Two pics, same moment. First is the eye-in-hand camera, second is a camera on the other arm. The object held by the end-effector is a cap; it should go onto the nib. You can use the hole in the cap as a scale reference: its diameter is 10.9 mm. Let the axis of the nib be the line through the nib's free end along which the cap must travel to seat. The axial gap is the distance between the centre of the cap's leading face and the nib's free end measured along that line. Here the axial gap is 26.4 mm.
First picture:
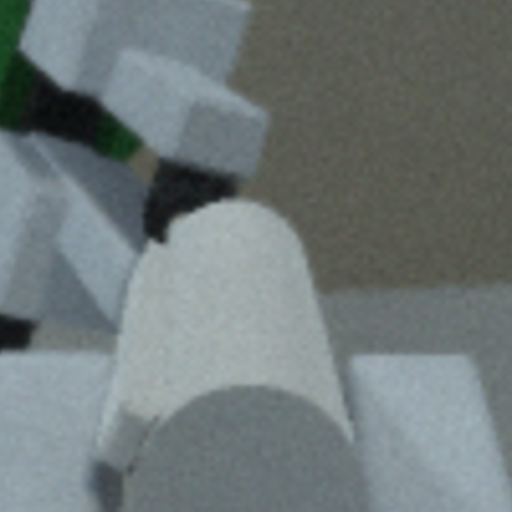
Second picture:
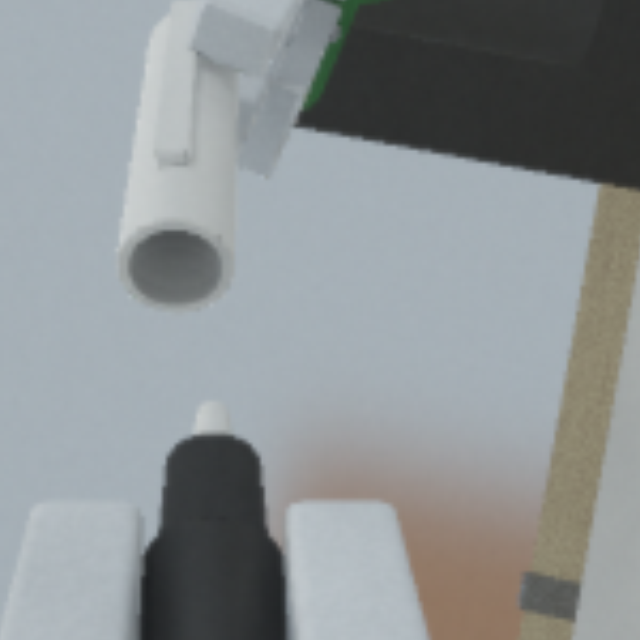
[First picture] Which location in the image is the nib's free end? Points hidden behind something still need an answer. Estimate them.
[186, 246]
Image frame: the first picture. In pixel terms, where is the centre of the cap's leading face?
[233, 271]
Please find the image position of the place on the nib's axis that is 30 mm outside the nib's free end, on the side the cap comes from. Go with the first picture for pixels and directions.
[175, 311]
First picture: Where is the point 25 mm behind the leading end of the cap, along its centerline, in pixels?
[239, 352]
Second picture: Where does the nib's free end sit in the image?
[213, 412]
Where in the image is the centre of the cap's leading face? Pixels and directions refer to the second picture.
[175, 268]
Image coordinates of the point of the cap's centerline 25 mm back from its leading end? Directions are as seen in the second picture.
[185, 150]
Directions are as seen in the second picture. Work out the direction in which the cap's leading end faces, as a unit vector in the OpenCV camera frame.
[-0.03, 0.49, -0.87]
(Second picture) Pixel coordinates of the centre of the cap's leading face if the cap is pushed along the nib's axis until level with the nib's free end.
[168, 443]
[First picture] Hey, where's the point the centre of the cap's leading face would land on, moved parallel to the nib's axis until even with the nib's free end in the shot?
[233, 220]
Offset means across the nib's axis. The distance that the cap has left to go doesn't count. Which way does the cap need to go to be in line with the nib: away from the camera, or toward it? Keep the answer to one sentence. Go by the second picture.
It needs to go toward the camera.
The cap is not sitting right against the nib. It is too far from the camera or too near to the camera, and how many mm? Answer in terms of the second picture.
Too far from the camera, by 4.2 mm.
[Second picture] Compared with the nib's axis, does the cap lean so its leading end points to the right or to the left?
left
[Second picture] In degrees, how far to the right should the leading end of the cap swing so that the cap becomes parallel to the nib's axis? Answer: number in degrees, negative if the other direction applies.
+2
